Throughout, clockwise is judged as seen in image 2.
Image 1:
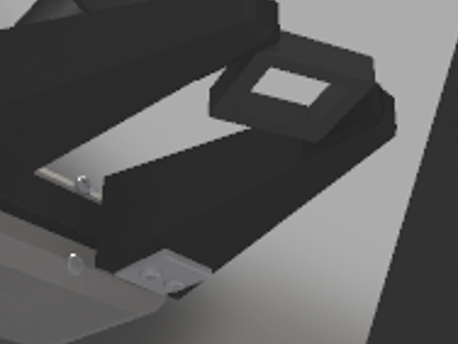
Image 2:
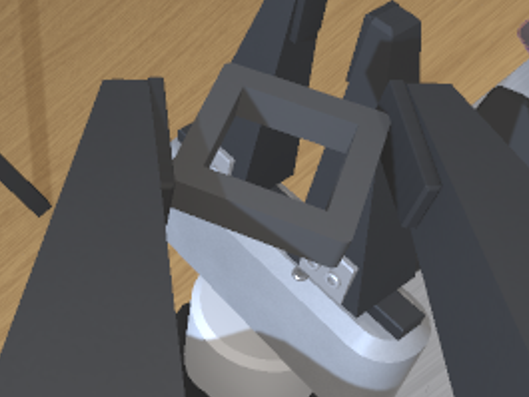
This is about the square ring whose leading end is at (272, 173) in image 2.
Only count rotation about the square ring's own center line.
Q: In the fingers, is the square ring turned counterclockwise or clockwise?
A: Clockwise

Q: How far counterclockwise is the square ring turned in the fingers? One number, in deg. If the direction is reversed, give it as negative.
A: -26
